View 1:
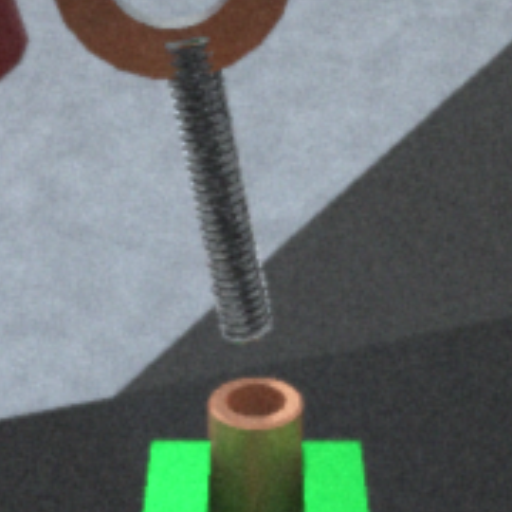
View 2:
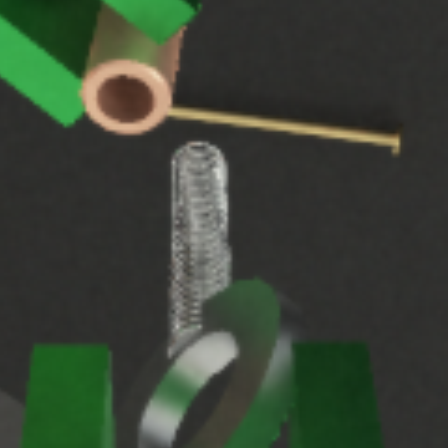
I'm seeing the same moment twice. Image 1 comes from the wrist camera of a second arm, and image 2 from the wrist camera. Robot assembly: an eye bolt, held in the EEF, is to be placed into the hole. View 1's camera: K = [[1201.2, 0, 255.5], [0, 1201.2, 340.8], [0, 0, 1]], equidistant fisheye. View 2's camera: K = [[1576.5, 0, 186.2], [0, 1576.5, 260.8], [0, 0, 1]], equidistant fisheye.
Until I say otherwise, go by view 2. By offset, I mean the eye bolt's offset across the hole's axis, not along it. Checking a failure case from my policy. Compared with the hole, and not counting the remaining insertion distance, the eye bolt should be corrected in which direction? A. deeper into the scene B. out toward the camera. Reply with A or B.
B

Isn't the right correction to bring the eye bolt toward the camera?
Yes

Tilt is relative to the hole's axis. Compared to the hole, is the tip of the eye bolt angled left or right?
Left.

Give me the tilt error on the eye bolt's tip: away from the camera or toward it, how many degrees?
Away from the camera, 9°

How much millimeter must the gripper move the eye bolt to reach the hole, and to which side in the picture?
9.1 mm to the left
